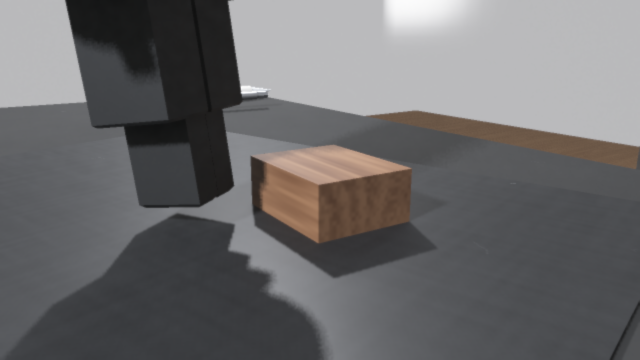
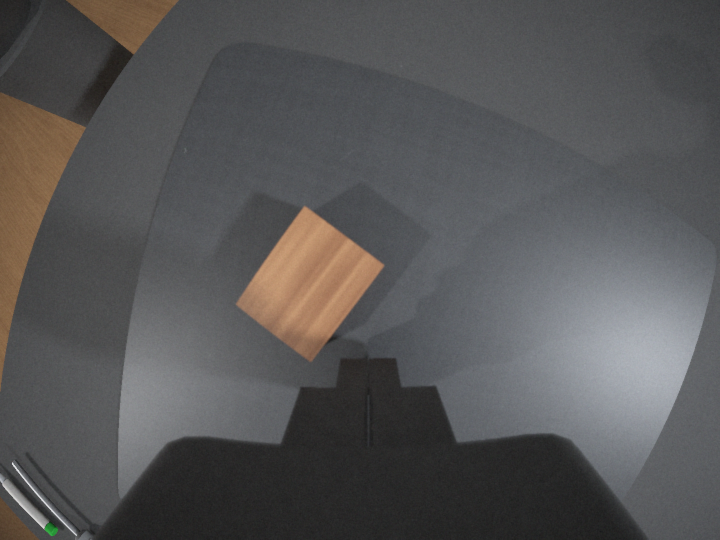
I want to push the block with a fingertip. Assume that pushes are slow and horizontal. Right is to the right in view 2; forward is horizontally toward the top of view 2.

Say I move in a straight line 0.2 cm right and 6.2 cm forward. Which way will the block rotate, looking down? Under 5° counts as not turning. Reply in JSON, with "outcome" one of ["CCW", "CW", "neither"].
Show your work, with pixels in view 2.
The push goes from (368, 381) to (374, 228).
In view 2, it goes mostly up.
The center of mass is at (310, 283).
The push's line passes right of the center of mass.
Pushing up, right of the center of mass, turns it counterclockwise.
Answer: {"outcome": "CCW"}
